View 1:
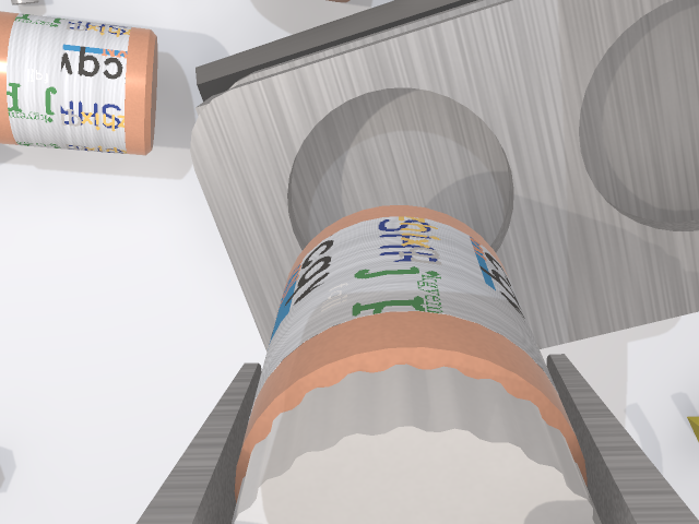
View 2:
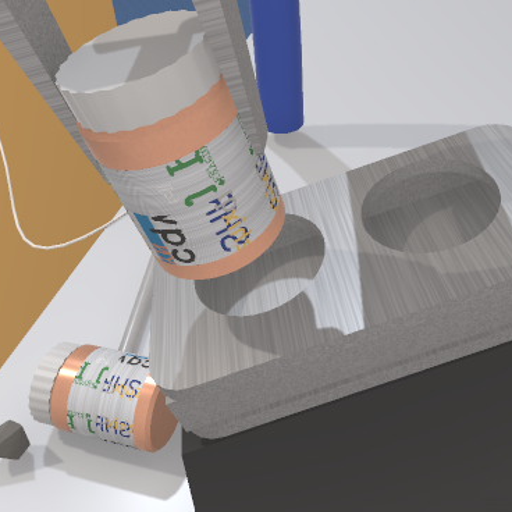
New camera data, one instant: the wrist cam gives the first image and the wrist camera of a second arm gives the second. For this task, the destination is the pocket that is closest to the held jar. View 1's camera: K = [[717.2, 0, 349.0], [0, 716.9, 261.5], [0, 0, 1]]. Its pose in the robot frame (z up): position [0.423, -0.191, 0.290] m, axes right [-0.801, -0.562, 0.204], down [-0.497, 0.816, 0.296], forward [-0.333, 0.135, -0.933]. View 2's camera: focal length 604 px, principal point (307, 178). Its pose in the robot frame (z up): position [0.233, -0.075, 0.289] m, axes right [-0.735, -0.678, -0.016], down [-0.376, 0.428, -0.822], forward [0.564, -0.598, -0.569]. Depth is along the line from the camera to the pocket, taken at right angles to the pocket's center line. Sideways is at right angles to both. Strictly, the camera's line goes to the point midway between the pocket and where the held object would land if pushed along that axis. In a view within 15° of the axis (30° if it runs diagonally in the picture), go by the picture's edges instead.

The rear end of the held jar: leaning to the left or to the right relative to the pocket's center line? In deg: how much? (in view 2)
Right, 1°
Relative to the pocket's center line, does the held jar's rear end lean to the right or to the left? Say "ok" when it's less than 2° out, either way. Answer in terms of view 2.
ok
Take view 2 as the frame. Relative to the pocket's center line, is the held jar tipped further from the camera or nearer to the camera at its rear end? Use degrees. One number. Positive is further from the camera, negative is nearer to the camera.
-1
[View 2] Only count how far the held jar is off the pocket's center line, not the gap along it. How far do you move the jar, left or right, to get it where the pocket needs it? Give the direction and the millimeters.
7.2 mm right
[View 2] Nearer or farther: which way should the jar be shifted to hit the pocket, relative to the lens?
Farther
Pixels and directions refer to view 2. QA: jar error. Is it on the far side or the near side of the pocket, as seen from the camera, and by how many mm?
Near side, 11.4 mm
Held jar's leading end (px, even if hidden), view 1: (396, 309)
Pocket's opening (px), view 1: (399, 202)
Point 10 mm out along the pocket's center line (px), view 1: (400, 216)
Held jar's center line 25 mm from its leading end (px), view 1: (400, 376)
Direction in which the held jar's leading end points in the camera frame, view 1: [0.03, -0.39, 0.92]
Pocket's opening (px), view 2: (258, 260)
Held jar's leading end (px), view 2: (221, 231)
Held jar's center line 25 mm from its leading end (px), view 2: (194, 174)
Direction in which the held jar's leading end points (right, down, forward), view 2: [0.26, 0.76, 0.60]
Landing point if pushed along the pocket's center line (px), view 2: (250, 288)
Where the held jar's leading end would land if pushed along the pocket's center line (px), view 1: (395, 256)
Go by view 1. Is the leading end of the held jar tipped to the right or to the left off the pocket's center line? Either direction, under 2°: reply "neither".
neither
